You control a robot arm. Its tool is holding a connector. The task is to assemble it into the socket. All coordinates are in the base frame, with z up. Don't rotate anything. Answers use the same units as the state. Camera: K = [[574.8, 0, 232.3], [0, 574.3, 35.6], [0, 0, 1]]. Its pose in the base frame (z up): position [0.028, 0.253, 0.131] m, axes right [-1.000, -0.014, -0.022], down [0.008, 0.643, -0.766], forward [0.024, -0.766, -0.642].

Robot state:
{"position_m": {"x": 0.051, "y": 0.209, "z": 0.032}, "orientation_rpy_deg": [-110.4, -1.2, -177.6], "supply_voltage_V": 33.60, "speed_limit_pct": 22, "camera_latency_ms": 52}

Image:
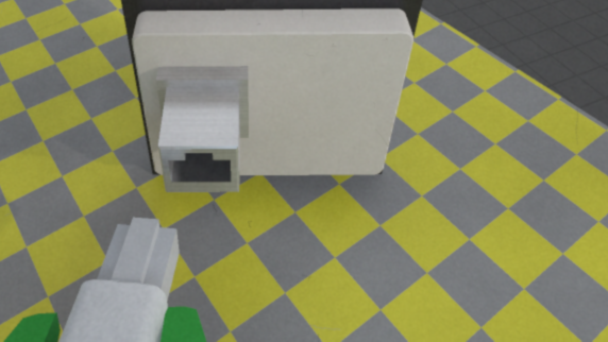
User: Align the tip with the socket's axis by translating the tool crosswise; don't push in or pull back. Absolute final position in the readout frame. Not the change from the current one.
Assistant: {"x": 0.041, "y": 0.209, "z": 0.042}
